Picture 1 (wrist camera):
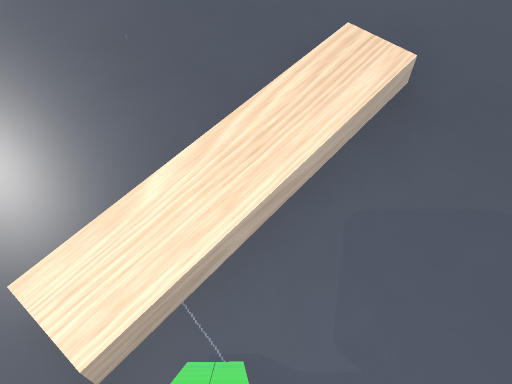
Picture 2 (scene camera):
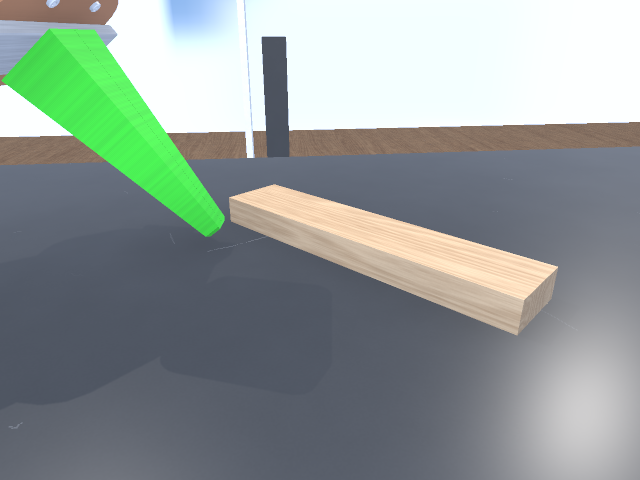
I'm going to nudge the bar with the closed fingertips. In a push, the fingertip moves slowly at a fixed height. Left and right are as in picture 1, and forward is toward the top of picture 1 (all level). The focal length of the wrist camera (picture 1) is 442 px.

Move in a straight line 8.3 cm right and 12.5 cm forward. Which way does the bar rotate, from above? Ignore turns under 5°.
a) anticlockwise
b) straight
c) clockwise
b
